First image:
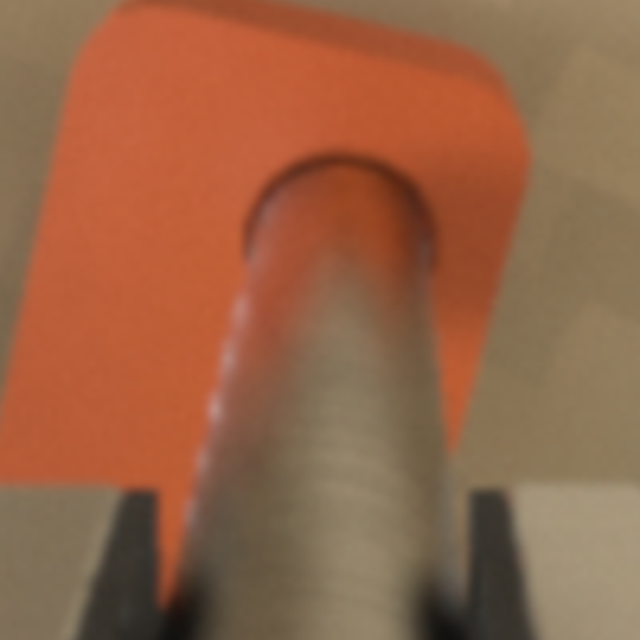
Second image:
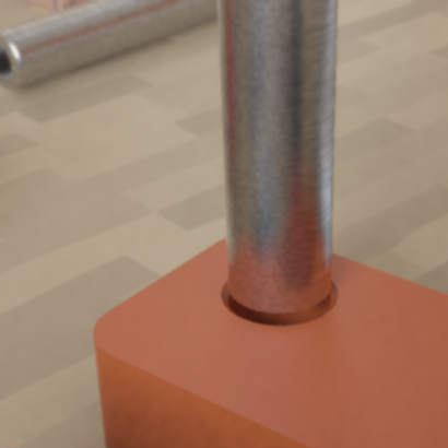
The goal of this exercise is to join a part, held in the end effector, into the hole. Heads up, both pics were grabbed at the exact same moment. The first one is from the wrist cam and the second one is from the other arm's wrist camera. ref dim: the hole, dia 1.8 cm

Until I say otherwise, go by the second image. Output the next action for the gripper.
It's lined up and straight, so guide it straight in.
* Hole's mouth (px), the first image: (341, 245)
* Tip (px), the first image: (340, 249)
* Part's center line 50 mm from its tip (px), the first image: (331, 391)
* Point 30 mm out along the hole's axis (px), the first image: (336, 323)
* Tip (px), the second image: (279, 284)
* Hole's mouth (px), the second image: (279, 293)
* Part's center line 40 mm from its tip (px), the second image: (278, 60)
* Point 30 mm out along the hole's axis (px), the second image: (280, 132)
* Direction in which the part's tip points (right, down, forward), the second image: [-0.01, 0.83, 0.56]
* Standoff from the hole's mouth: 0.18 cm
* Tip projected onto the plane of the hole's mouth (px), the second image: (279, 293)
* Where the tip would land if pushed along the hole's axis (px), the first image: (340, 245)
